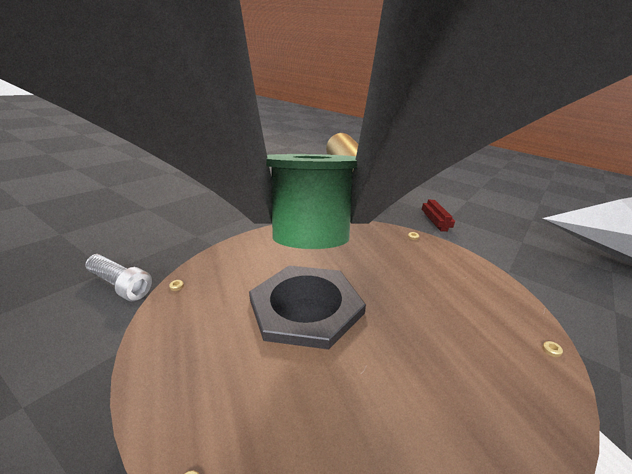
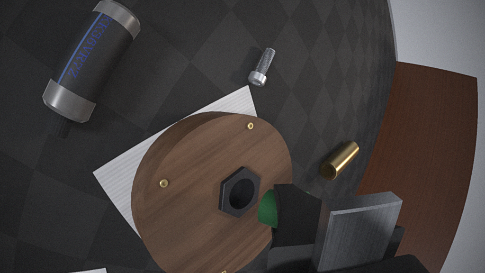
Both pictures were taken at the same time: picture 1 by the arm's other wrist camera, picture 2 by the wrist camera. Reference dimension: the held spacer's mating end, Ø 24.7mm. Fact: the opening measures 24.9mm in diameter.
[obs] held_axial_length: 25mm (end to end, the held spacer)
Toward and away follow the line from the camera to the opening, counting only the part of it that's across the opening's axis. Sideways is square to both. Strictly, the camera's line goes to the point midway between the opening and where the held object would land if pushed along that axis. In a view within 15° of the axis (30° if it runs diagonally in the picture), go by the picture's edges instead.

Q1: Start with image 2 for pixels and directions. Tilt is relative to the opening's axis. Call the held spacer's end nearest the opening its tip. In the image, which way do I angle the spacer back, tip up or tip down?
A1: Tip up
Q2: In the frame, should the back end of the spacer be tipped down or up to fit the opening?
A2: down
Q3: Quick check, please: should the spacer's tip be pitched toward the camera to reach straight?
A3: No
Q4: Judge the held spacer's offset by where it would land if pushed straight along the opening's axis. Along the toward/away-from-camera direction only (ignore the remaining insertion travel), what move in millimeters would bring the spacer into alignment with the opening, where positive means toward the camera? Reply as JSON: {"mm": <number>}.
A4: {"mm": 3}
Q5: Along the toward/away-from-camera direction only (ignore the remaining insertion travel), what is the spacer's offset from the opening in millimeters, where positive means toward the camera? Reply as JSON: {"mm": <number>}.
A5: {"mm": -3}
